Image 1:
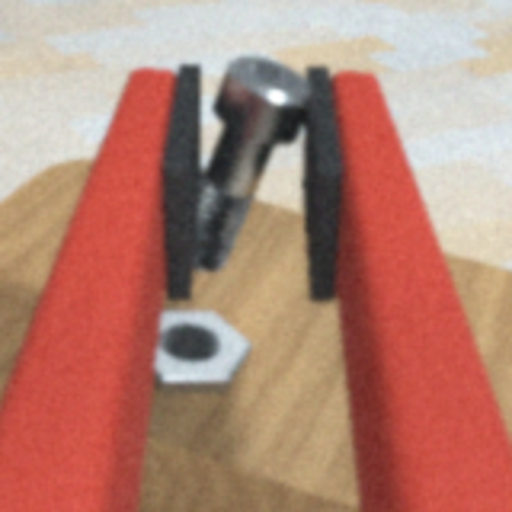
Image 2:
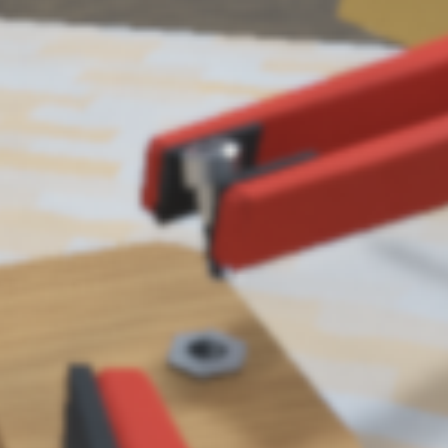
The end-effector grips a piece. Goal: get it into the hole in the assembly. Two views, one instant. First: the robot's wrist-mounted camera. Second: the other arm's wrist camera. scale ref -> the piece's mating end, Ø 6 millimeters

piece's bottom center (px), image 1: (199, 257)
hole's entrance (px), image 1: (190, 342)
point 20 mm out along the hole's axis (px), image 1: (206, 195)
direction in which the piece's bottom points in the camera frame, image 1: [-0.36, 0.87, 0.34]
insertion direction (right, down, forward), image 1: [-0.13, 0.92, 0.36]
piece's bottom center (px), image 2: (224, 275)
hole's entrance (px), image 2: (206, 349)
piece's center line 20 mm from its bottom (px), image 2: (211, 163)
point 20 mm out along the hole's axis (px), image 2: (212, 250)
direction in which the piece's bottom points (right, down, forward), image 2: [0.19, 0.91, 0.36]
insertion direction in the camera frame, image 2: [0.07, 0.84, 0.54]
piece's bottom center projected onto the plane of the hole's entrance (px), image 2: (219, 344)
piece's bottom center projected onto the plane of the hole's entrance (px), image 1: (188, 358)

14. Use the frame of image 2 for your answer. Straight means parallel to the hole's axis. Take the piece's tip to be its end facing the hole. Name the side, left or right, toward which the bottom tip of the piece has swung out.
right

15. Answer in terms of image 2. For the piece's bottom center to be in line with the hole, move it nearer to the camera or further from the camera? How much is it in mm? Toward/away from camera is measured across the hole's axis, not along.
nearer, 2.1 mm

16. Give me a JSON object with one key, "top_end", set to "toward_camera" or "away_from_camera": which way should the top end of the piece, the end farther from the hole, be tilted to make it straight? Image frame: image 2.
{"top_end": "toward_camera"}

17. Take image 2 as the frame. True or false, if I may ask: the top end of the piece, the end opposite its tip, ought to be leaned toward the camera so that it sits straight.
True
